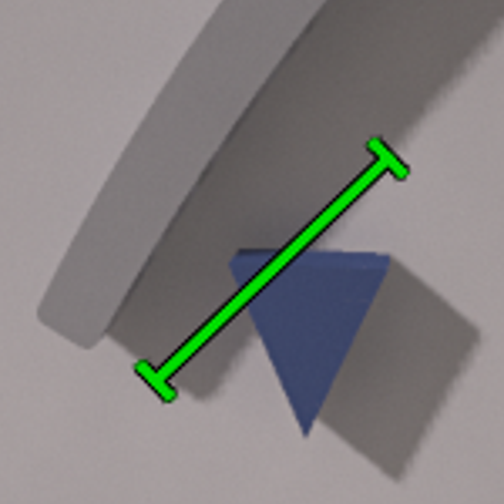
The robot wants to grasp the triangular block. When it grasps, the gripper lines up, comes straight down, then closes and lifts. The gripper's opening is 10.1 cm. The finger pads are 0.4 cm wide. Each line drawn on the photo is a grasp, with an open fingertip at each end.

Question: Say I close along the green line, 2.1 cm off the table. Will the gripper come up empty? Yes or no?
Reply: Yes
